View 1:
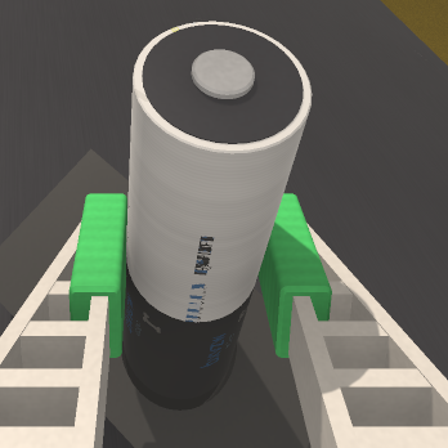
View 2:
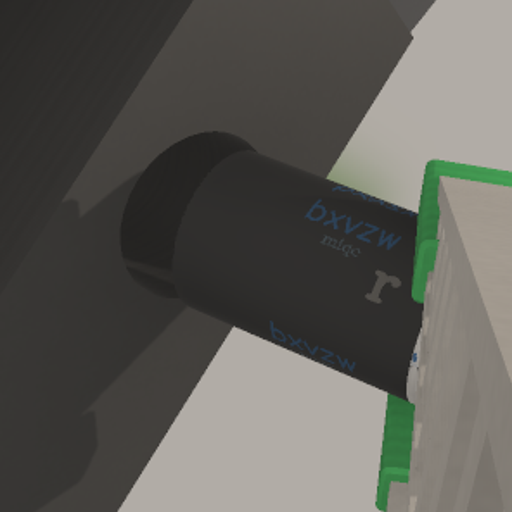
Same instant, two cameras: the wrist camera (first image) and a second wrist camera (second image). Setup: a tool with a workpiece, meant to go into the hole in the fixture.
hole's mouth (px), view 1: (178, 338)
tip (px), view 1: (178, 335)
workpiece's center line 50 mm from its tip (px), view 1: (205, 178)
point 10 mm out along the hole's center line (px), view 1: (180, 332)
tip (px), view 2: (224, 230)
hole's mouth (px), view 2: (200, 217)
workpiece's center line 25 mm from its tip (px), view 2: (404, 302)
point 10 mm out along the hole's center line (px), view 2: (253, 248)
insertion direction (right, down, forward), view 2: [-0.79, -0.43, 0.44]
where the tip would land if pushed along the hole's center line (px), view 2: (200, 216)
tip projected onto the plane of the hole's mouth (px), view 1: (177, 338)
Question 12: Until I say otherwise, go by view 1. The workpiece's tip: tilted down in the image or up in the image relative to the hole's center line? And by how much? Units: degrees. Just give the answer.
down, 15.9 deg
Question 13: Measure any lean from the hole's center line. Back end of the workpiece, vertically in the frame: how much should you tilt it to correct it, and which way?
15.9°, down
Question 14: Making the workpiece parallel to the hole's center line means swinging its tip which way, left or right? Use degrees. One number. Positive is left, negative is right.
-2.8
